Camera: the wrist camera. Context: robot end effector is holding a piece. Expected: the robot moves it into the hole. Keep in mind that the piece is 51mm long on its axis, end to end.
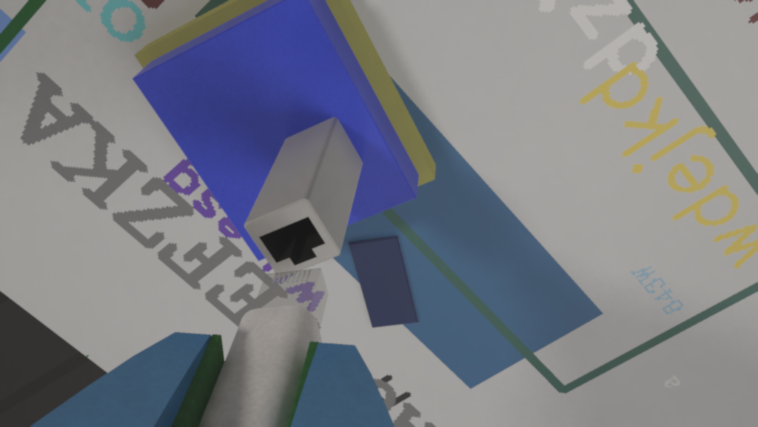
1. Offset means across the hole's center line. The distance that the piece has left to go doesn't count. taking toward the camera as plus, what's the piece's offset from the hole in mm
-4 mm
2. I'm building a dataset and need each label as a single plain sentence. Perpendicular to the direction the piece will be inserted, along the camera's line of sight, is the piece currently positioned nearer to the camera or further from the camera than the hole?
It is positioned further from the camera.
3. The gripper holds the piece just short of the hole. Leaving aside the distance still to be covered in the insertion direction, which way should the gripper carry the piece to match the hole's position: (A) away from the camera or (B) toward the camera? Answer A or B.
B
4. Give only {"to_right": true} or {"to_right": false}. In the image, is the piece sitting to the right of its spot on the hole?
{"to_right": true}
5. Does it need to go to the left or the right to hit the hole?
left
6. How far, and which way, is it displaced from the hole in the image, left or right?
4 mm right
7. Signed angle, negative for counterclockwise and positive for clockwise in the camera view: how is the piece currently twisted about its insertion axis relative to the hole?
17°
